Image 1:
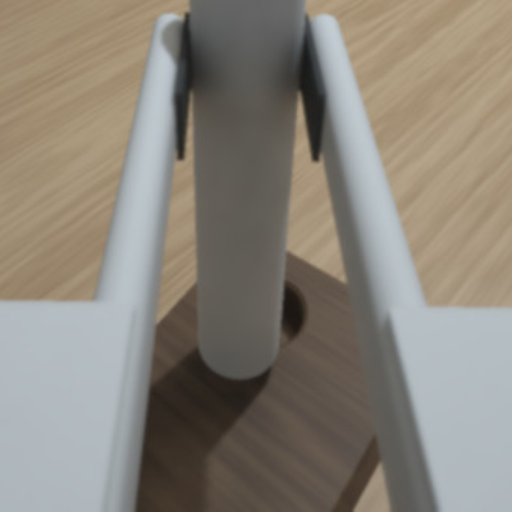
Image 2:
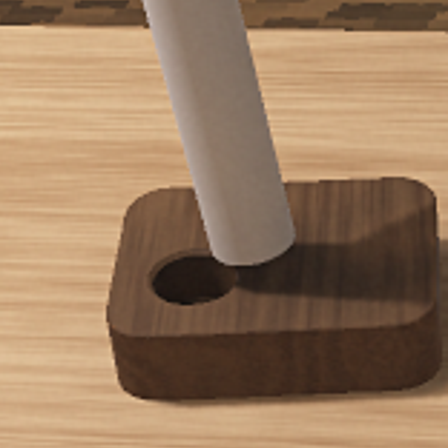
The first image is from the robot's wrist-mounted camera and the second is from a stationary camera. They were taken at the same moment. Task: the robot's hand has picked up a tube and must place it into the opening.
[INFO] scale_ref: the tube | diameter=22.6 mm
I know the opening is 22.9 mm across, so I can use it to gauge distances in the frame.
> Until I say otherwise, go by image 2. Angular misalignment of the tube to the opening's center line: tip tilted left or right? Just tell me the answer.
Right
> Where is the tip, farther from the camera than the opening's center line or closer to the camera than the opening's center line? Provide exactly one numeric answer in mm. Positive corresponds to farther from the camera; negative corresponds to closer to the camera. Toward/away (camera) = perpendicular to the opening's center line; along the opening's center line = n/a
0.2
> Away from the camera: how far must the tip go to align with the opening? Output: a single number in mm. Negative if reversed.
-0.2
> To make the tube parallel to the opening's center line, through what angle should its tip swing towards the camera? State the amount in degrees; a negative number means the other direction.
-4
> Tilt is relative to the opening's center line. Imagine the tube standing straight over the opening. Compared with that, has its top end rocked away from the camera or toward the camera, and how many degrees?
Away from the camera, 4 degrees.
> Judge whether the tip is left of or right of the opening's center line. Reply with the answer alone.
Right
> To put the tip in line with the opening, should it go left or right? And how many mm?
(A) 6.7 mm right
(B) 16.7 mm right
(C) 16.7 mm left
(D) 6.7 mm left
C
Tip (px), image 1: (238, 340)
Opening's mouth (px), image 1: (266, 310)
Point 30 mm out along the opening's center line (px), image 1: (259, 247)
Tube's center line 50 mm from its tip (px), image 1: (241, 212)
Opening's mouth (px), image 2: (194, 275)
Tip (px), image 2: (253, 241)
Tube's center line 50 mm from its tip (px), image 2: (210, 77)
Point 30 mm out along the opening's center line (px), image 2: (180, 183)
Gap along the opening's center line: 8.5 mm
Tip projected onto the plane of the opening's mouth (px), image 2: (256, 267)
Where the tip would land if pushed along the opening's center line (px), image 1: (241, 357)
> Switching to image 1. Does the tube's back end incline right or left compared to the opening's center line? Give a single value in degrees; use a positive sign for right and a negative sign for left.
6
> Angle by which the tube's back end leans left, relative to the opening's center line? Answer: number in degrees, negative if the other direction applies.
-6
